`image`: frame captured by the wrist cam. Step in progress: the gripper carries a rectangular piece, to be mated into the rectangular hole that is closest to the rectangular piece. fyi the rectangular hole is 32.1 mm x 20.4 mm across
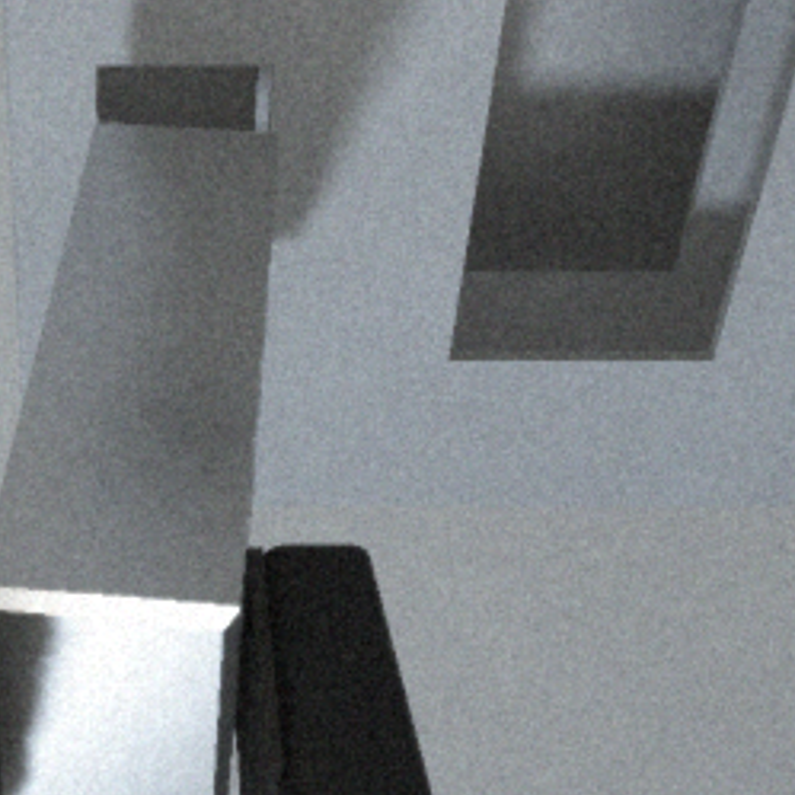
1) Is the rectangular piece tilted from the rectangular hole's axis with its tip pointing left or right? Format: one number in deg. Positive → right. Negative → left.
7

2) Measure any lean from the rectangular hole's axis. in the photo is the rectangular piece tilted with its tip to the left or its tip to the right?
right

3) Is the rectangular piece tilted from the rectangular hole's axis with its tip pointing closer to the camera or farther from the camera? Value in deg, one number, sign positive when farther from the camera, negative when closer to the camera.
1

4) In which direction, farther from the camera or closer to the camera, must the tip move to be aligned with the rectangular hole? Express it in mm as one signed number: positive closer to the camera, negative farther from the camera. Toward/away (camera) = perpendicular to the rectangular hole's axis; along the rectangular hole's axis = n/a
1.1

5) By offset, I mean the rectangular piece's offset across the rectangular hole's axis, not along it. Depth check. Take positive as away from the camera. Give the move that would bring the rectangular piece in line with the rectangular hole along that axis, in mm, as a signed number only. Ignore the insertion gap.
-1.1

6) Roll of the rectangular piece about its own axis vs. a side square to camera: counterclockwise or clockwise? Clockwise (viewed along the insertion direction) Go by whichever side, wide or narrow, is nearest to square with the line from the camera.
Counterclockwise

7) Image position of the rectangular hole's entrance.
[181, 184]

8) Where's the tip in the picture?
[184, 242]

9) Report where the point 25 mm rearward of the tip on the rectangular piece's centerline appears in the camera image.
[163, 375]

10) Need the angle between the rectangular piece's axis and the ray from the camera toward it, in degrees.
34

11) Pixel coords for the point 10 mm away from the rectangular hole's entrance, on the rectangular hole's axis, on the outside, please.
[184, 230]

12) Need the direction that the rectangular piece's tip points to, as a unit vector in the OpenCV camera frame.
[0.12, -0.61, 0.78]

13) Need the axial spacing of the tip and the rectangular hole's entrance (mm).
10.8

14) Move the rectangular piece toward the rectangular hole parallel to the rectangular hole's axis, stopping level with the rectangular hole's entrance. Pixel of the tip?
[181, 192]

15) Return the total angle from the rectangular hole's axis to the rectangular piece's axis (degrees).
7
